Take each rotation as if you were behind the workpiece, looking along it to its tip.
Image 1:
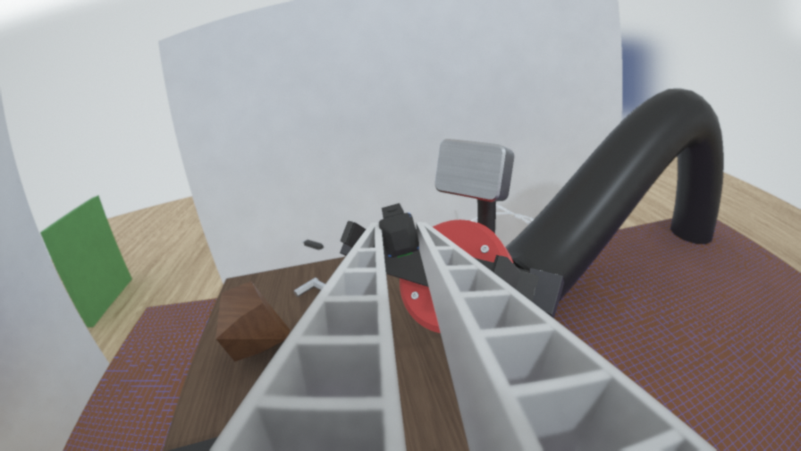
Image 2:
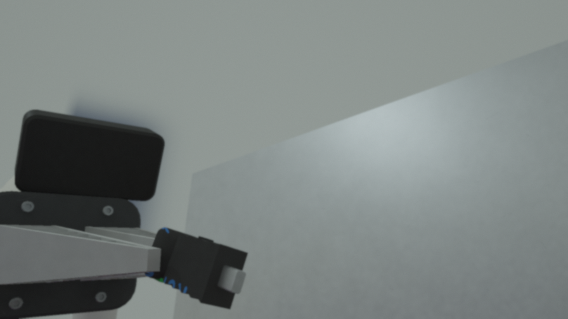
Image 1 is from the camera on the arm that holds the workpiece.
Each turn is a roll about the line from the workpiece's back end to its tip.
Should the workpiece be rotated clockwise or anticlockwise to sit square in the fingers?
Clockwise
